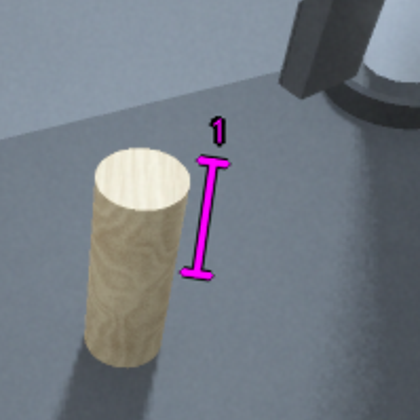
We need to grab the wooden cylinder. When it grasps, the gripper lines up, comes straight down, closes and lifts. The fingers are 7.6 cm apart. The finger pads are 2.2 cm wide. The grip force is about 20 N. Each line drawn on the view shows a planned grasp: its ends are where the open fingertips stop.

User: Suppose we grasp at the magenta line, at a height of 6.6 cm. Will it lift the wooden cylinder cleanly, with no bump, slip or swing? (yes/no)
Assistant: no
